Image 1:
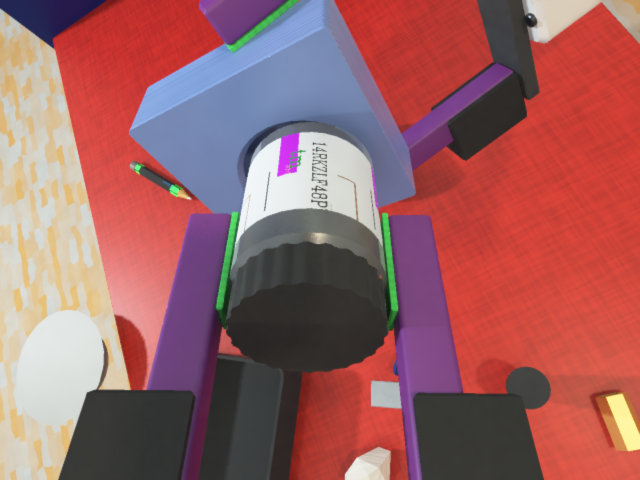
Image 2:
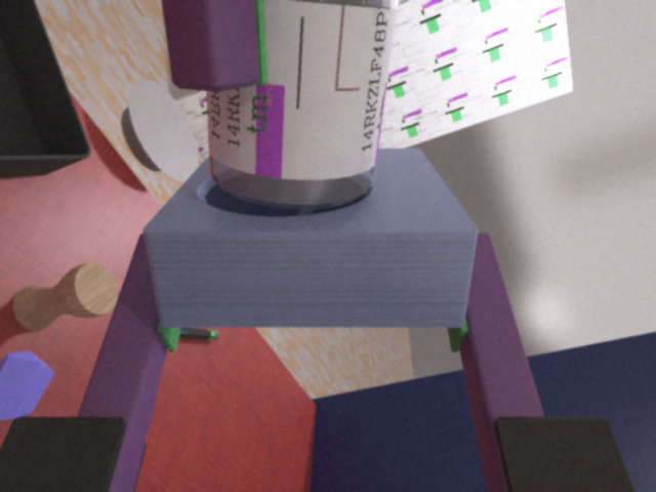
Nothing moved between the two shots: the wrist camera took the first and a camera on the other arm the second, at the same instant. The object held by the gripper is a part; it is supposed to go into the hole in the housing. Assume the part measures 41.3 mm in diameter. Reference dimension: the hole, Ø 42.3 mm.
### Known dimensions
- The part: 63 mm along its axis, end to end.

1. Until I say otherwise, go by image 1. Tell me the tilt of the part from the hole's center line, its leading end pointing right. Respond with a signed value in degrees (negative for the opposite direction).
0.0
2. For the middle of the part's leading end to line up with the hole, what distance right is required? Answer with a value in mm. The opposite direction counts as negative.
-2.6
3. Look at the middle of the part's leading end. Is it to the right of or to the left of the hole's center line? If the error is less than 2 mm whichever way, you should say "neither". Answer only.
right
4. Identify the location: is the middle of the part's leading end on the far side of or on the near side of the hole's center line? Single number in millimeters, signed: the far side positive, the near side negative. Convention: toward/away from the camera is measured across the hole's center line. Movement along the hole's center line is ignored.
-4.2
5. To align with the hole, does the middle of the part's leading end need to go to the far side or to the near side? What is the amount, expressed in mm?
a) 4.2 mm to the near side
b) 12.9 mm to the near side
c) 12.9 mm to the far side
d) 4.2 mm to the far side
d
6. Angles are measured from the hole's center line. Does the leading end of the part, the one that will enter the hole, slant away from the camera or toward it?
away
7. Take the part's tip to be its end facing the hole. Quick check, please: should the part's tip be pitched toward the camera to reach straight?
Yes
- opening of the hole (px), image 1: [303, 175]
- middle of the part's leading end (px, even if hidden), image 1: [311, 172]
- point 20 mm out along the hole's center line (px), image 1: [302, 218]
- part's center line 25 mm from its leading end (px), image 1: [310, 223]
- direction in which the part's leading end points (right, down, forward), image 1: [0.01, -0.72, 0.70]
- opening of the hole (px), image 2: [285, 184]
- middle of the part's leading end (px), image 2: [292, 179]
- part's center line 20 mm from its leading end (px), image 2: [296, 99]
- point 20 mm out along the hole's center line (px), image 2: [282, 107]
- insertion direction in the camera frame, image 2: [0.00, 0.90, 0.43]
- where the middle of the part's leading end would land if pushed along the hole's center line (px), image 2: [293, 189]
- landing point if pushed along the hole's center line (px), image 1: [311, 166]
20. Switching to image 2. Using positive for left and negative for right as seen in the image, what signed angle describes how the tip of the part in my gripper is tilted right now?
4.4°
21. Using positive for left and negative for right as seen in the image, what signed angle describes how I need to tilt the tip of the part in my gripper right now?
-4.4°
